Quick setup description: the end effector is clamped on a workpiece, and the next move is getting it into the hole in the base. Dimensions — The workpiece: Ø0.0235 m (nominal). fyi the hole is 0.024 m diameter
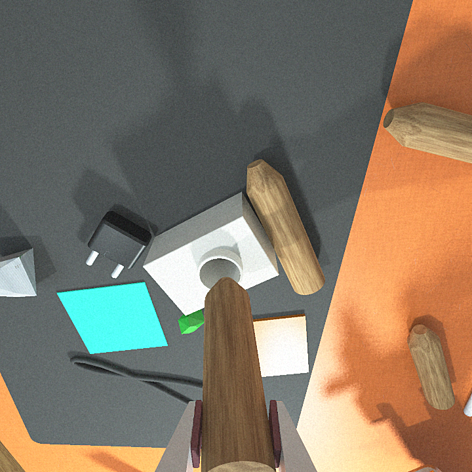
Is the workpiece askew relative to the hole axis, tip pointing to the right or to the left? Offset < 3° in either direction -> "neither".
Left
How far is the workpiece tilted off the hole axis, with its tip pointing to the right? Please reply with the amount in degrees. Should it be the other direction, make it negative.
-4
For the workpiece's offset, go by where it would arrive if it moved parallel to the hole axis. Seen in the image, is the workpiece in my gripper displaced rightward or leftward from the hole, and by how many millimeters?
Rightward, 3.8 mm
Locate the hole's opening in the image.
(219, 275)
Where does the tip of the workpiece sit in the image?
(226, 283)
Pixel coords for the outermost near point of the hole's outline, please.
(220, 258)
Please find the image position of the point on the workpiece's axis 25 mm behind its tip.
(228, 315)
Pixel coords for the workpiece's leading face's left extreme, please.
(217, 283)
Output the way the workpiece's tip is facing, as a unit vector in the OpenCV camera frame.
[-0.07, -0.51, 0.86]
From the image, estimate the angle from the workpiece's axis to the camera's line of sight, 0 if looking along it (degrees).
39
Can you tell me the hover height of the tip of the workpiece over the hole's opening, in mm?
8.5
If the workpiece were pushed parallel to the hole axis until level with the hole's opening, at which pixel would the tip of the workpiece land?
(226, 274)
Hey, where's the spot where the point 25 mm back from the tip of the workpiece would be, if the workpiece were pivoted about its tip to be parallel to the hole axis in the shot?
(224, 315)
